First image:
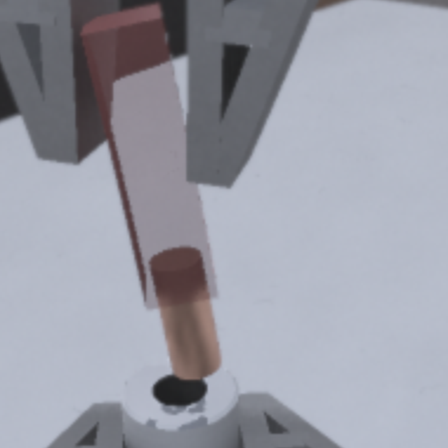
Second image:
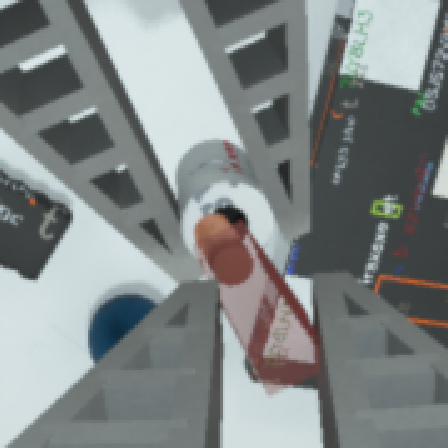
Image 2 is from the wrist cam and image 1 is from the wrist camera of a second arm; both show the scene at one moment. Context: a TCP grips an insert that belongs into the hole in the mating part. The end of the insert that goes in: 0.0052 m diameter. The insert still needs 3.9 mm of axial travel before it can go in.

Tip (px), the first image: x=197, y=366
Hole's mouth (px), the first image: x=179, y=389
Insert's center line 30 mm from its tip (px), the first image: x=136, y=80
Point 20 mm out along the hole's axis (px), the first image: x=167, y=218
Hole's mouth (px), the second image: x=227, y=226
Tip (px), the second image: x=212, y=231
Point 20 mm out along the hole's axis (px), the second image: x=242, y=282
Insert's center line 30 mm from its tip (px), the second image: x=272, y=329
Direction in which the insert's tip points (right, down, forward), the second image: [-0.09, -0.24, 0.97]
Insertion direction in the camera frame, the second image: [0.05, -0.23, 0.97]
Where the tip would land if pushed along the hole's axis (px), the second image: x=210, y=221
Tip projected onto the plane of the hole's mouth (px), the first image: x=198, y=397

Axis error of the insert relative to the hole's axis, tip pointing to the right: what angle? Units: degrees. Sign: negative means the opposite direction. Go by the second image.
-8

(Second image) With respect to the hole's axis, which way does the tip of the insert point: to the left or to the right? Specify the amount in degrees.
Left, 8°

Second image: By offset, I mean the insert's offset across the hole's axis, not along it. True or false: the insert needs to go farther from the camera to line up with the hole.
True

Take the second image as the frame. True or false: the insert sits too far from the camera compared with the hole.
False

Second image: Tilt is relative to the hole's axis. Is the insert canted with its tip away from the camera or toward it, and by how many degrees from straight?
Tip toward the camera, 3°

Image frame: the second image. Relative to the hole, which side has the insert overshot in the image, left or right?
Left

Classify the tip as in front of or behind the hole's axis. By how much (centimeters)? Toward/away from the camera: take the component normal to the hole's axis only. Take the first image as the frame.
In front, 0.16 cm

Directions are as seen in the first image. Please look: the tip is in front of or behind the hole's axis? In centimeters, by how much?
In front, 0.16 cm
